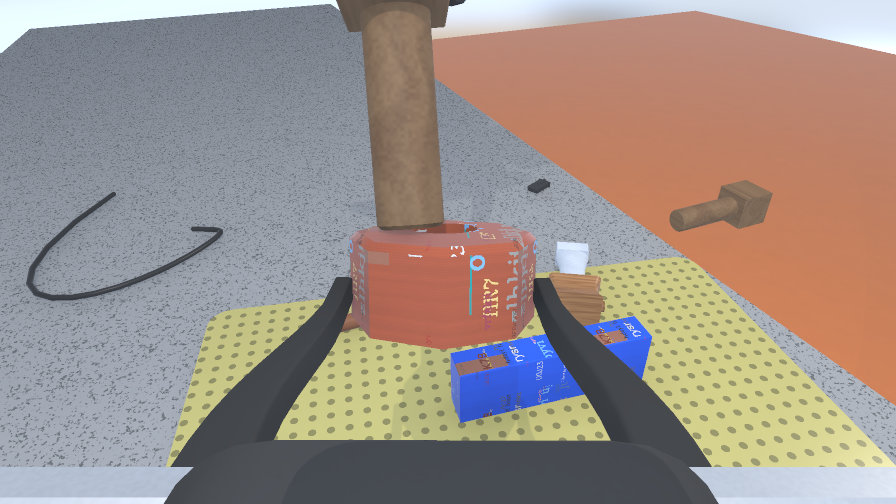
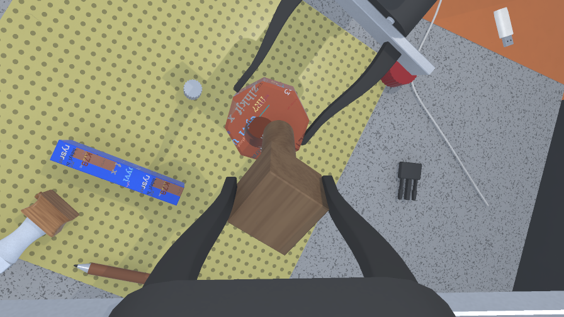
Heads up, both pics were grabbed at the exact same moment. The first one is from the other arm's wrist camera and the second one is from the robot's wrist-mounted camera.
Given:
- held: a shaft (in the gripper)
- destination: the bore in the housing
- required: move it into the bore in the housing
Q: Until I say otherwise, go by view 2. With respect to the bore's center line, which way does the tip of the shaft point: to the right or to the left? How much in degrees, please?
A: 0°

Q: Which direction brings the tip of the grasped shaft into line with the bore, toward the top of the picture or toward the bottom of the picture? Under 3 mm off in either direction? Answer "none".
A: none

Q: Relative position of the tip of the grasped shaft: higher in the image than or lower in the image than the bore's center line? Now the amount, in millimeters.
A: 0.6 mm lower

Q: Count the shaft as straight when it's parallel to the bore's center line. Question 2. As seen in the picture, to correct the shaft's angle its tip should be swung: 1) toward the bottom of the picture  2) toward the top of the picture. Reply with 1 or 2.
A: 1

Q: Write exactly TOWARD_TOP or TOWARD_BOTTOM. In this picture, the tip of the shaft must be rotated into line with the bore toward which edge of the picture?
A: TOWARD_BOTTOM

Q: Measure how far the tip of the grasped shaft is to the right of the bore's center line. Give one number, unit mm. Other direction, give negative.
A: 11.0
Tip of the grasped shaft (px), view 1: [411, 227]
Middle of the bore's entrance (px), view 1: [443, 228]
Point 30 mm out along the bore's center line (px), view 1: [444, 117]
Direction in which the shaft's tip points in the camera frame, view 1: [0.07, 0.99, 0.10]
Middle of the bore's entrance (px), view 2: [260, 132]
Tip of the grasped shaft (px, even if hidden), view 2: [278, 133]
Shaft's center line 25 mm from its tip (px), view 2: [278, 151]
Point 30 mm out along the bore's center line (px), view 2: [257, 147]
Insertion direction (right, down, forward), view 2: [-0.01, -0.33, 0.95]
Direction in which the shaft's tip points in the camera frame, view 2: [-0.01, -0.43, 0.90]
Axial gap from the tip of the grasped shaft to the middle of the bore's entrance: 1.1 mm
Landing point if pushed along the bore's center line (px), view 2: [278, 133]
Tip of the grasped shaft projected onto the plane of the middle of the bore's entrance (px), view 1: [411, 231]

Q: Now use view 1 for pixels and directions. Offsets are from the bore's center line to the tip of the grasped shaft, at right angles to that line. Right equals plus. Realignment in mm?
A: 9.0 mm

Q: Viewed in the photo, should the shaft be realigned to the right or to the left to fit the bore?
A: Right

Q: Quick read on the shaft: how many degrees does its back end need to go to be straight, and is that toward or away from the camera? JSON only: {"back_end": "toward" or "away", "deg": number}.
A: {"back_end": "toward", "deg": 6}
